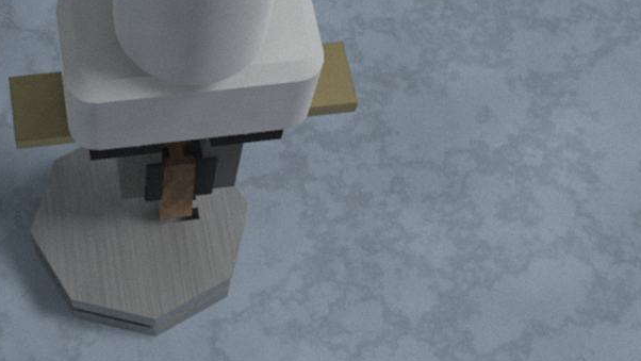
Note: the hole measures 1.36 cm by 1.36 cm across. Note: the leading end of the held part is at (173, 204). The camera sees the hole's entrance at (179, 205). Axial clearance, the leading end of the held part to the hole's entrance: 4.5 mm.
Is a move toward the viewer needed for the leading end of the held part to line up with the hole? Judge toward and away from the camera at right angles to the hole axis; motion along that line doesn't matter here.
No
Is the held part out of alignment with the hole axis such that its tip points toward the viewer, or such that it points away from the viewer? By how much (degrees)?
Toward, 4°
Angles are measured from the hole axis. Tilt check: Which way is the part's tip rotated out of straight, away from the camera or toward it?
The tip is rotated 4° toward the camera.
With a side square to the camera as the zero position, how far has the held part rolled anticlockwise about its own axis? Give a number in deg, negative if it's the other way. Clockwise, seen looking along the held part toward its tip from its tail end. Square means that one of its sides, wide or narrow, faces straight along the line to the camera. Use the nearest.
11
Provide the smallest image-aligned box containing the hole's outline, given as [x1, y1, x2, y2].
[160, 188, 199, 223]
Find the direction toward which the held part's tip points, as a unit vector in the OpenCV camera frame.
[-0.02, 0.52, 0.85]
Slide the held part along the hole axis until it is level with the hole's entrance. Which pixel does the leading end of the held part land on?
(173, 209)
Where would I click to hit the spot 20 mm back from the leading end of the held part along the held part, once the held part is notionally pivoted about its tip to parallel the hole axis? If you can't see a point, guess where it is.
(174, 179)
